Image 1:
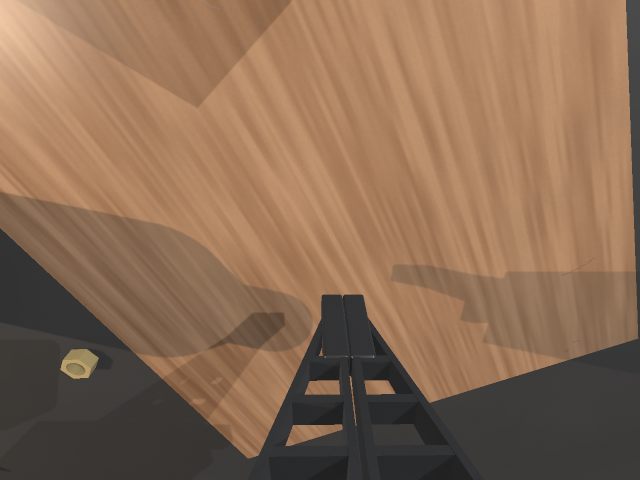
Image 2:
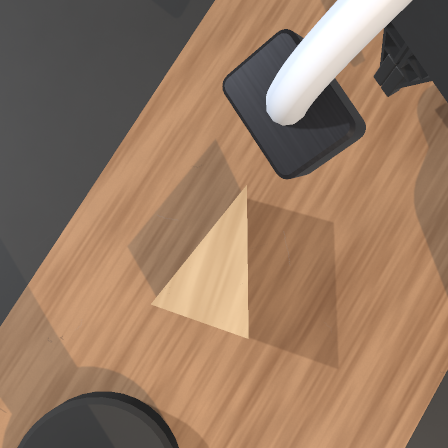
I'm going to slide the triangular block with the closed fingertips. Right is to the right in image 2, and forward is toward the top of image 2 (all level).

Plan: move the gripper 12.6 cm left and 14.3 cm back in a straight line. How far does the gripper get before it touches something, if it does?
About 10.4 cm
